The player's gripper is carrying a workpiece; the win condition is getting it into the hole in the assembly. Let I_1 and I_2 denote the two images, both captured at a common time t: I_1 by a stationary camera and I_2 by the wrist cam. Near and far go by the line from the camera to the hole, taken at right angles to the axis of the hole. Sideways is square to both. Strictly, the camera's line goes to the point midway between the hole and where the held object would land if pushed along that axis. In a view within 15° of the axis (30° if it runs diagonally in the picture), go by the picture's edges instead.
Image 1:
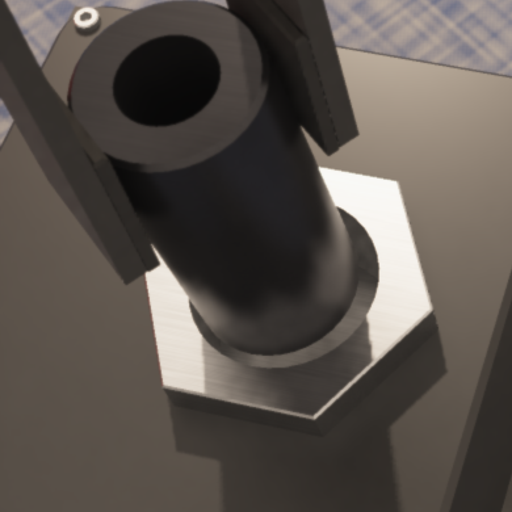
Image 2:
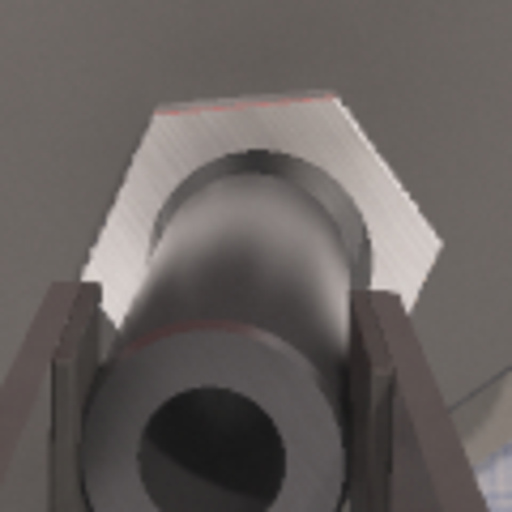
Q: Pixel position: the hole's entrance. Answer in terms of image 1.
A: (284, 279)

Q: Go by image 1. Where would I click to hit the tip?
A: (278, 279)

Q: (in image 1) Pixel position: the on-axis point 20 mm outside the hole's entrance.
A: (259, 223)

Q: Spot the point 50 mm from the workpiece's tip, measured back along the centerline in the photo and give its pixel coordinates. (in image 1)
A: (198, 137)

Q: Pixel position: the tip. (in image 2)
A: (253, 268)

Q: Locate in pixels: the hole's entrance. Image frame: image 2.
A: (259, 262)

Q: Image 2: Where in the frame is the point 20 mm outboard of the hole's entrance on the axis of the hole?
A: (257, 302)

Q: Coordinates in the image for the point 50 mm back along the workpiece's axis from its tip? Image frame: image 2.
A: (224, 398)

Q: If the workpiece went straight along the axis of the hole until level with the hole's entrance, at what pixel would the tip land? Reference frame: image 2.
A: (253, 264)

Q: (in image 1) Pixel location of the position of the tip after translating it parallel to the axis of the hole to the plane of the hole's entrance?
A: (280, 284)

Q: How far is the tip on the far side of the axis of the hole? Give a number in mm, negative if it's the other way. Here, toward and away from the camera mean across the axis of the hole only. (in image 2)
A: 0.4

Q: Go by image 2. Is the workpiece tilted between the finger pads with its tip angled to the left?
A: no

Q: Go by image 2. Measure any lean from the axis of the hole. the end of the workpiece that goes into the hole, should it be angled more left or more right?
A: left

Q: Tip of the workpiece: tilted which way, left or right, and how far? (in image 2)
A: 2.5° to the right

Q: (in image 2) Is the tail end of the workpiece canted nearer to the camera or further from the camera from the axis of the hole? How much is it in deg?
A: further, 1.2°

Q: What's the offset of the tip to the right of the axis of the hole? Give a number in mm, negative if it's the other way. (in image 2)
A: -1.0

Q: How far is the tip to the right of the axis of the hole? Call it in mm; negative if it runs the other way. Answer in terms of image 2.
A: -1.0

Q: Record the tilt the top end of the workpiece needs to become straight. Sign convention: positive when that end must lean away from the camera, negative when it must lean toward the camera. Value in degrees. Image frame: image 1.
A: 1.6°
